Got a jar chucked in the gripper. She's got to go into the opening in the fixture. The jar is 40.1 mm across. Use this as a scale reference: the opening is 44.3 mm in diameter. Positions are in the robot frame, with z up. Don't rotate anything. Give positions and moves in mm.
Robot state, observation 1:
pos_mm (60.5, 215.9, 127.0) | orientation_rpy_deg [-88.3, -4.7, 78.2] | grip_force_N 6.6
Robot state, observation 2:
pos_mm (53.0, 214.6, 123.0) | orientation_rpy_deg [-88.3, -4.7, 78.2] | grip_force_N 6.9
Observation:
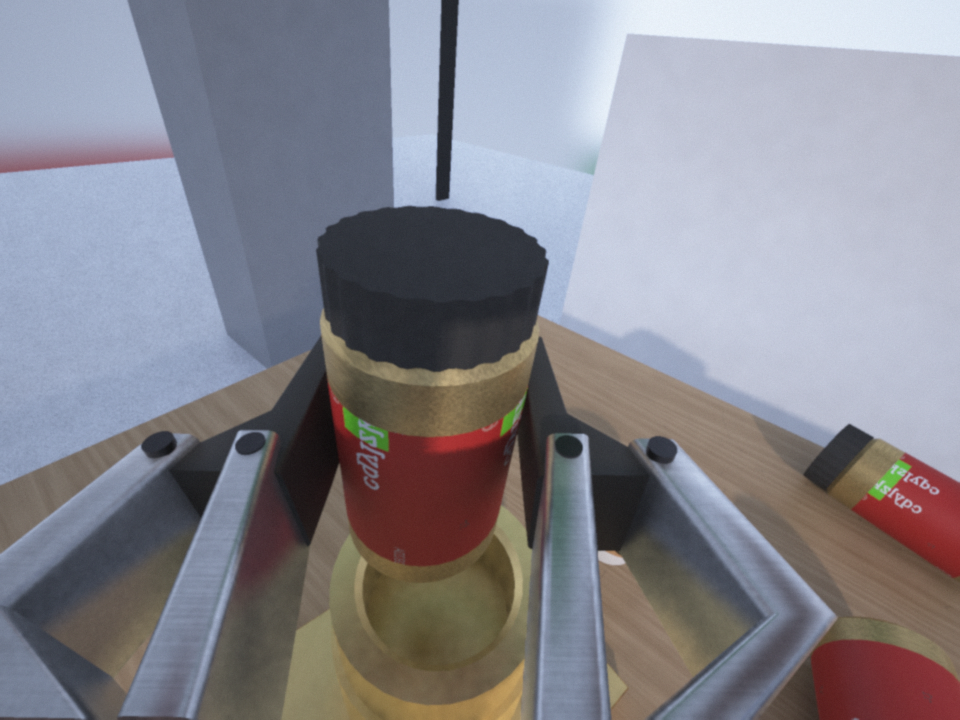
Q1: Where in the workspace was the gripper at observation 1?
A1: (60.5, 215.9, 127.0)
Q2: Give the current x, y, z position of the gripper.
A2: (53.0, 214.6, 123.0)
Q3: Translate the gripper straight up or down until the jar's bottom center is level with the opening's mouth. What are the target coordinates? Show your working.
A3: Now at (53.0, 214.6, 123.0)
Move by (0.0, 0.0, -19.8)
x: 53.0 + 0.0 = 53.0
y: 214.6 + 0.0 = 214.6
z: 123.0 - 19.8 = 103.2
=> (53.0, 214.6, 103.2)
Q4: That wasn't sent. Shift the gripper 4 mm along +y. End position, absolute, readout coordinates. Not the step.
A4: (53.0, 218.6, 123.0)
